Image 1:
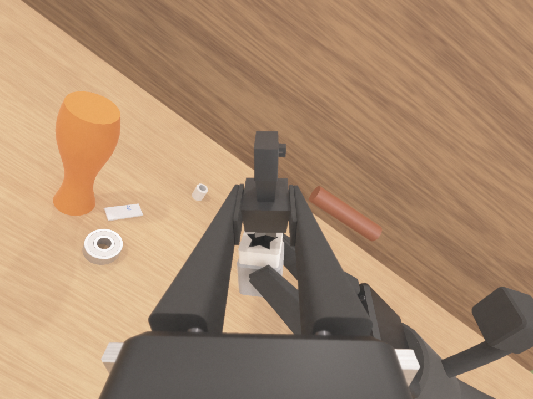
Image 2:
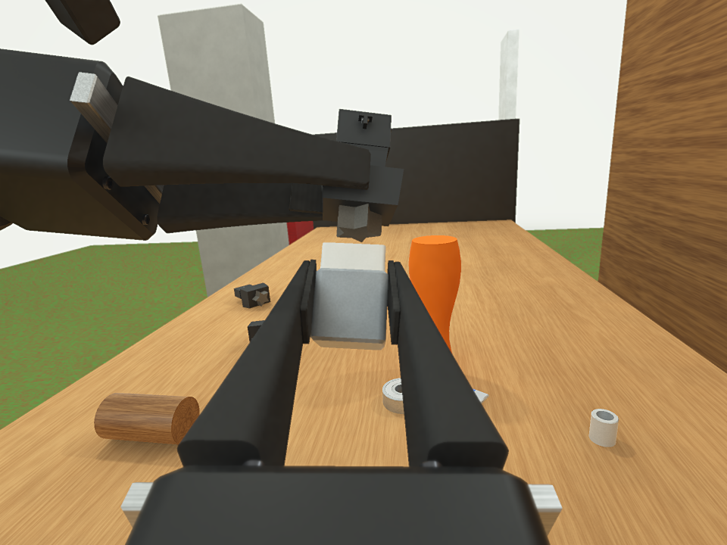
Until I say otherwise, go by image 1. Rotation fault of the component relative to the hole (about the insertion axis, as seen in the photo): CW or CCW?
CCW
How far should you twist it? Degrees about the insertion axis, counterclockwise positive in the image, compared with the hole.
-7
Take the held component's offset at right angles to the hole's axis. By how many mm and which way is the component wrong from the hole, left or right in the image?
2.8 mm right
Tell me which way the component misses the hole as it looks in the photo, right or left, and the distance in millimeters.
Right, 2.8 millimeters
